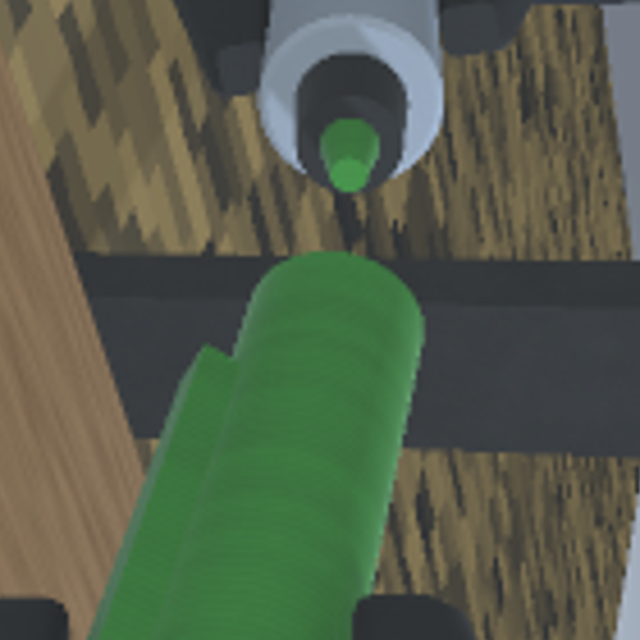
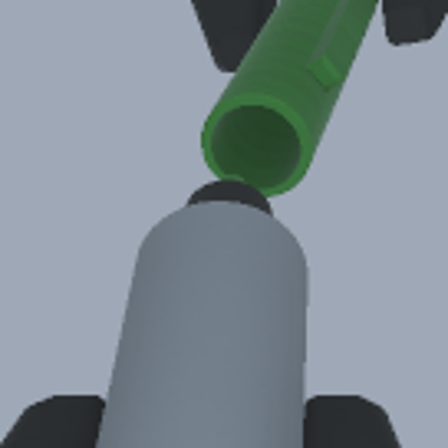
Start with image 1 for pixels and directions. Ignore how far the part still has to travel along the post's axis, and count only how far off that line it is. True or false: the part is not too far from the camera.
False
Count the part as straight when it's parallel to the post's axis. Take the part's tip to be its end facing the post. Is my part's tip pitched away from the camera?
No.
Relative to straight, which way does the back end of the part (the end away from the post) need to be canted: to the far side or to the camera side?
Camera side
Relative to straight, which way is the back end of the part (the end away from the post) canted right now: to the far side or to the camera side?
Far side
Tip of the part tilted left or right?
Right
